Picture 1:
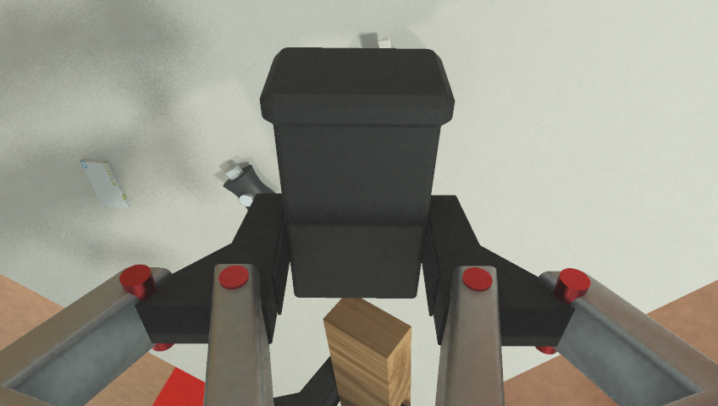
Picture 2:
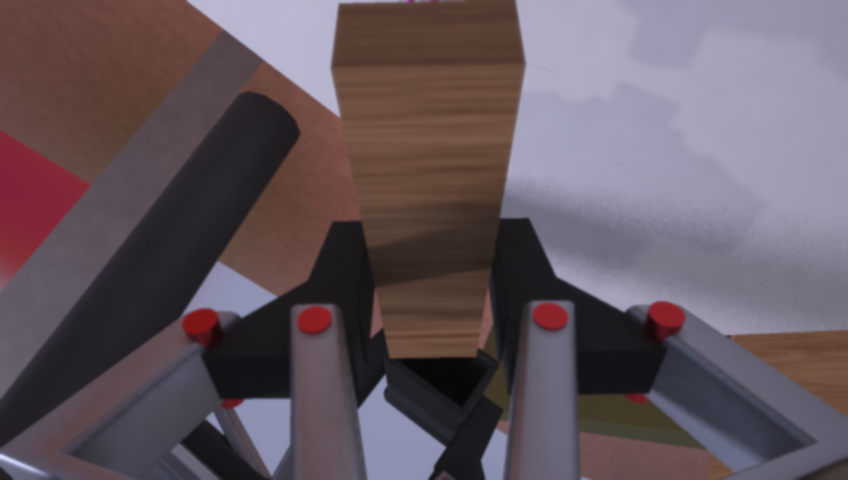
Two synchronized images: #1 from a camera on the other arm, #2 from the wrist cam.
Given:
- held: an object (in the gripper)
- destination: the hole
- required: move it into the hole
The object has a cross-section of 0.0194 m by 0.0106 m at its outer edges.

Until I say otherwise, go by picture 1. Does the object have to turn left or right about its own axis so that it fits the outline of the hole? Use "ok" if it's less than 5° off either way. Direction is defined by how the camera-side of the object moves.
right
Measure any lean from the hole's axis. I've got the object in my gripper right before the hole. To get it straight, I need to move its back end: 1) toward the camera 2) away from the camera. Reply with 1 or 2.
1
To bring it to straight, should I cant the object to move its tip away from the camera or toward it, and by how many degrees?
Tip away from the camera, 2°
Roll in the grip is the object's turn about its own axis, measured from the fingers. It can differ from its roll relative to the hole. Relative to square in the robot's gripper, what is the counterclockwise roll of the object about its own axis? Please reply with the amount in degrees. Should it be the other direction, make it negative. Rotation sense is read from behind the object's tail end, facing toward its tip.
0
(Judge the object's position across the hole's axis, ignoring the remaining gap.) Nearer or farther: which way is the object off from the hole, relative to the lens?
Nearer
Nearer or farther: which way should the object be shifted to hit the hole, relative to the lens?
Farther
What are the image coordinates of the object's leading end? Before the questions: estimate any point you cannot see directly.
(366, 322)
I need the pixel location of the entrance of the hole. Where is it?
(355, 267)
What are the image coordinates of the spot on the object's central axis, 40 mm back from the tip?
(374, 397)
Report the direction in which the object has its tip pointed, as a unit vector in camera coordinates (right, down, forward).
[-0.07, -0.75, -0.66]
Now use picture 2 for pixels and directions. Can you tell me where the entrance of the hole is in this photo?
(441, 360)
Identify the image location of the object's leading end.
(432, 335)
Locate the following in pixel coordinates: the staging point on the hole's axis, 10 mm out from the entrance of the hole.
(443, 348)
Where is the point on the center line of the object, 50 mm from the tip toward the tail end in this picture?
(430, 208)
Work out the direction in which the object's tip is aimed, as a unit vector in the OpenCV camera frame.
[0.02, 0.54, 0.84]
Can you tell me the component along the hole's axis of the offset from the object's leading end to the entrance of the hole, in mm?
19 mm
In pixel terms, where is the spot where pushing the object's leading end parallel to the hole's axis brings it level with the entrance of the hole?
(429, 358)
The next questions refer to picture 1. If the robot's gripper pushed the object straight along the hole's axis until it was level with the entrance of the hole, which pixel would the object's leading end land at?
(368, 272)
